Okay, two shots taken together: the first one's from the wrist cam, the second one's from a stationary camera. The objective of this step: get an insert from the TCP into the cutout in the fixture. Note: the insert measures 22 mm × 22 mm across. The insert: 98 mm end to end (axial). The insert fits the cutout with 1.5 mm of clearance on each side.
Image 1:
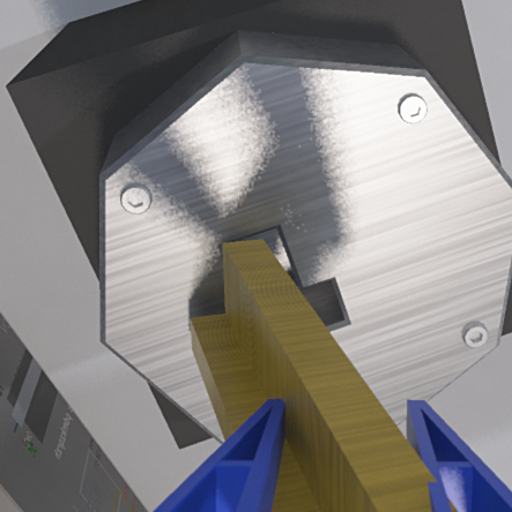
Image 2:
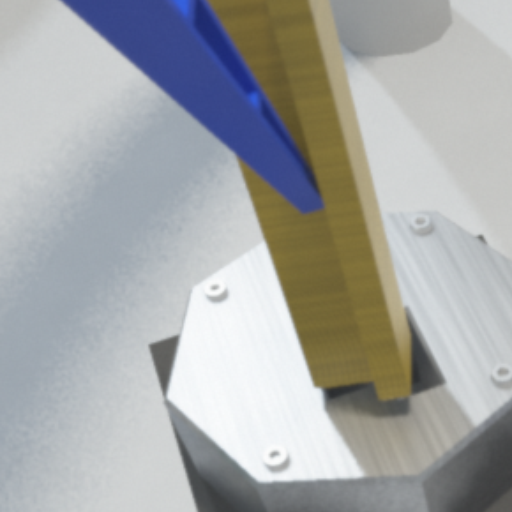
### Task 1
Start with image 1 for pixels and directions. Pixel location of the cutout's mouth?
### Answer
(270, 291)
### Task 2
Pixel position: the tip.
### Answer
(243, 290)
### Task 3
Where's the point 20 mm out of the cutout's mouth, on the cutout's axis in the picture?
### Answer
(277, 337)
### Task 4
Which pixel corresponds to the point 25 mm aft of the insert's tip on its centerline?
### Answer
(272, 341)
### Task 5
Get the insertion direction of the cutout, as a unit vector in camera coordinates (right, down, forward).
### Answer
[-0.20, -0.37, 0.91]
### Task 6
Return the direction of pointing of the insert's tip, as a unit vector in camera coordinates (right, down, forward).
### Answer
[-0.37, -0.31, 0.88]
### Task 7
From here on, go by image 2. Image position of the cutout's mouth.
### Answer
(373, 362)
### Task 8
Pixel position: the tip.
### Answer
(363, 374)
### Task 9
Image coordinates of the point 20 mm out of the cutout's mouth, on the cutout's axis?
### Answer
(358, 303)
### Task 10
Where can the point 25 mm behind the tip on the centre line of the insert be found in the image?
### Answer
(338, 286)
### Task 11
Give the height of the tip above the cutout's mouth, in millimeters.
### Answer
2.5 mm
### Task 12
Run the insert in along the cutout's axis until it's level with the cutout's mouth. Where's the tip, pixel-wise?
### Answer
(365, 381)
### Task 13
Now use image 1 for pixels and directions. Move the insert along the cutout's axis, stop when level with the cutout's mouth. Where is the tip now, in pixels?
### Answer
(243, 285)
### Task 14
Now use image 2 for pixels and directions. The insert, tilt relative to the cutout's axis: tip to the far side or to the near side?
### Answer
near side
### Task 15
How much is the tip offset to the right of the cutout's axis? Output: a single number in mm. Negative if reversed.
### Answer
-2.8
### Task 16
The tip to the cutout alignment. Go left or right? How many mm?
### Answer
right, 2.8 mm
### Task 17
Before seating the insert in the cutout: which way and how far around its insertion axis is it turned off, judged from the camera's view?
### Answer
clockwise 17.8°
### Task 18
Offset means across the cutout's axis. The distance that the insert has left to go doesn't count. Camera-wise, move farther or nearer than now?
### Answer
Farther
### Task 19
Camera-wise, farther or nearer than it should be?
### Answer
Nearer
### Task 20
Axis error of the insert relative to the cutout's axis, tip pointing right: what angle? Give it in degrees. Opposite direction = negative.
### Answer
0.9
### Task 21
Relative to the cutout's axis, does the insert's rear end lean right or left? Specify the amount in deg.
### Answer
left, 0.9 deg
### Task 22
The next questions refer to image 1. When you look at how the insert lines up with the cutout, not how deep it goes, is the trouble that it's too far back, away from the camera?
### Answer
No
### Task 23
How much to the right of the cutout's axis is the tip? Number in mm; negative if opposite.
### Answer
-5.4
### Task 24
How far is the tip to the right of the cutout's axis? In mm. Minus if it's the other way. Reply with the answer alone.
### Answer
-5.4
